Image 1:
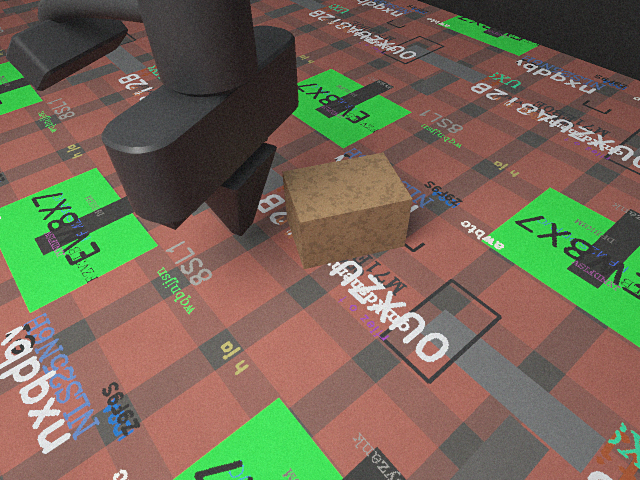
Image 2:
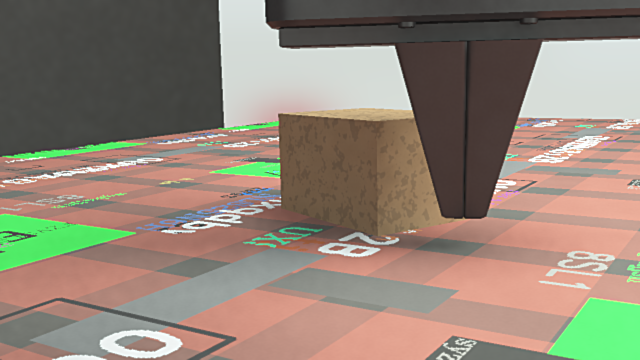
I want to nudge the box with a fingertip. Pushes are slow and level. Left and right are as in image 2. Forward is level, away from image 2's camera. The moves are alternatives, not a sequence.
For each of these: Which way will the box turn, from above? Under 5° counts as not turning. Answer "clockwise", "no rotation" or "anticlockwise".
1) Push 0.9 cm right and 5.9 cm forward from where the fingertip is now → anticlockwise
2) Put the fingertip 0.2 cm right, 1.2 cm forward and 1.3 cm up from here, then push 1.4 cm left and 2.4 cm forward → no rotation
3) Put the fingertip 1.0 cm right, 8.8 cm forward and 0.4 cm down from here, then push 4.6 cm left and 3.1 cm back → anticlockwise
